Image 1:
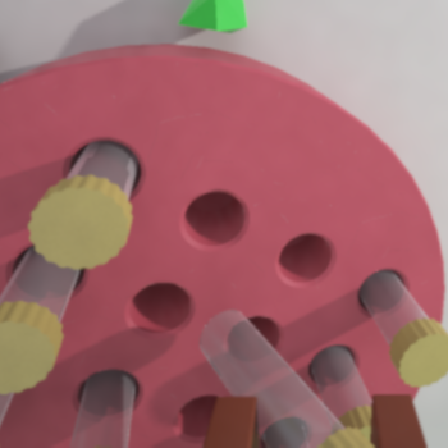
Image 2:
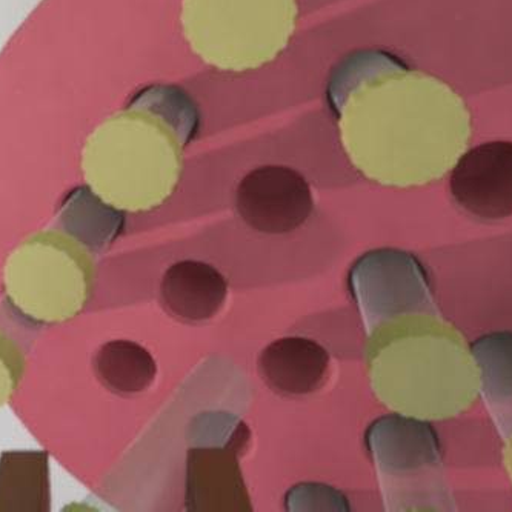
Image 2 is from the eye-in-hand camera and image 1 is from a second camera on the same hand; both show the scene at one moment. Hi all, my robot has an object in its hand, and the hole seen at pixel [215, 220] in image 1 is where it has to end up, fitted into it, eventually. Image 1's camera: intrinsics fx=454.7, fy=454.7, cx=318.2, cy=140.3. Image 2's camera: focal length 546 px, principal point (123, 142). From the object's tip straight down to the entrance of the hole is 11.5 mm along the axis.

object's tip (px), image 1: (222, 331)
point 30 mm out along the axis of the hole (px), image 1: (223, 277)
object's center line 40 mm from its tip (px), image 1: (299, 429)
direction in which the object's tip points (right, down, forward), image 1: [-0.60, -0.24, 0.76]
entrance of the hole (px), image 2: (220, 439)
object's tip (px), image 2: (226, 379)
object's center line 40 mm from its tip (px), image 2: (136, 501)
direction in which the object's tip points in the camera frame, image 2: [0.58, -0.25, 0.78]
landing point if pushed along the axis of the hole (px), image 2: (229, 349)
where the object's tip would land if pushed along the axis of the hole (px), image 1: (219, 307)

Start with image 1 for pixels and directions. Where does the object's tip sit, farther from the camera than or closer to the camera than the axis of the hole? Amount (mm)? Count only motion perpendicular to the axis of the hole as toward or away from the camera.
farther, 30.2 mm

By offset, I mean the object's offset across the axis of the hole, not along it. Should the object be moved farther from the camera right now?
No

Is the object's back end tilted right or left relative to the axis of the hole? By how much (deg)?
right, 21°

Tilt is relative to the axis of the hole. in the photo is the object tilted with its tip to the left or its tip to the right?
left

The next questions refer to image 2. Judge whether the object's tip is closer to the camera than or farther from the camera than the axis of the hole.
closer

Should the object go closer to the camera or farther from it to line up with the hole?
Farther
